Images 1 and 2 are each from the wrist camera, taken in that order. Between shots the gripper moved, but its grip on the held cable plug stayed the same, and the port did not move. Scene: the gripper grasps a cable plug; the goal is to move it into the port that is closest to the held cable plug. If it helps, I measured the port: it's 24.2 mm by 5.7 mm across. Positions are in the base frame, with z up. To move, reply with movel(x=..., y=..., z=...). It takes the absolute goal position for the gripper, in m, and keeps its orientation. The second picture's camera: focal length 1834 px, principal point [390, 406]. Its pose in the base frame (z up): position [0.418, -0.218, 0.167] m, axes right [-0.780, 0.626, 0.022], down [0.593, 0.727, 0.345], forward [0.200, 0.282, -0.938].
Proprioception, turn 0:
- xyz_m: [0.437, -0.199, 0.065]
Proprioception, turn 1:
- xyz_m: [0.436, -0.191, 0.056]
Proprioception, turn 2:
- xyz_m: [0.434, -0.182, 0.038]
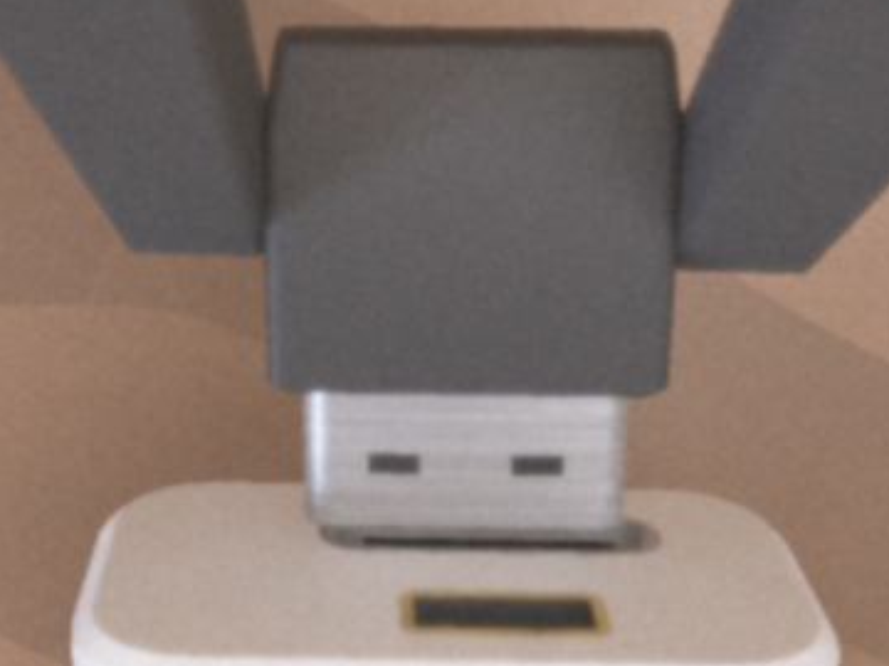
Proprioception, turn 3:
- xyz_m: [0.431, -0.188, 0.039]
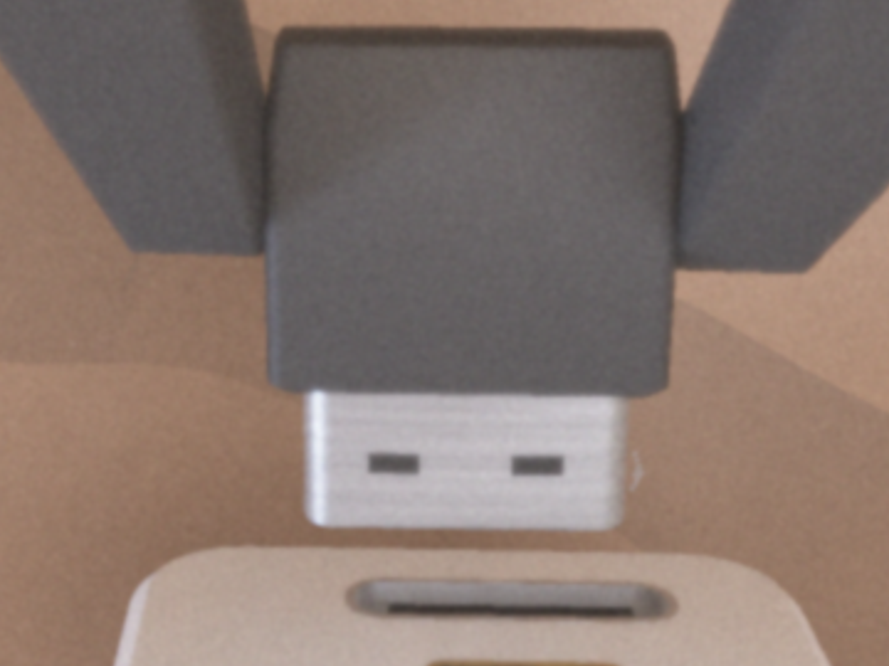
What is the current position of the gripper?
[0.431, -0.188, 0.039]
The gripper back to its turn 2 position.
movel(x=0.434, y=-0.182, z=0.038)
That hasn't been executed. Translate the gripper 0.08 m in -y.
movel(x=0.431, y=-0.268, z=0.039)
